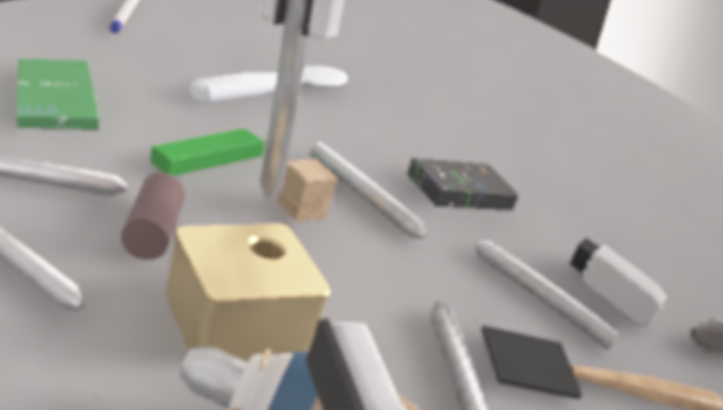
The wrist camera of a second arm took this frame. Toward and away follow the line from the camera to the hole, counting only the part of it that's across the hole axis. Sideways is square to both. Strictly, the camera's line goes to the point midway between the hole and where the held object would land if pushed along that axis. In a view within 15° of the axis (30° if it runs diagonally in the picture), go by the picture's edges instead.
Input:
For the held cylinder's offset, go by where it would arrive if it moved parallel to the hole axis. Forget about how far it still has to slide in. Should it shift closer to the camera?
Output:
Yes
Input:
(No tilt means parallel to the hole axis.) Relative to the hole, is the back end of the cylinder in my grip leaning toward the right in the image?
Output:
No
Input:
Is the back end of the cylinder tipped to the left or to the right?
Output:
left
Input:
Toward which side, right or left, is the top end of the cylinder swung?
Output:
left
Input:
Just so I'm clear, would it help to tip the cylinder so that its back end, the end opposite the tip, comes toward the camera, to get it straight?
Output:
Yes
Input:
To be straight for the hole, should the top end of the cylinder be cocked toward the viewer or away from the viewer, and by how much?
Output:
Toward the viewer, 3°
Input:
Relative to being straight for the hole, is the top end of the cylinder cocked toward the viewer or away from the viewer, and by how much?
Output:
Away from the viewer, 3°
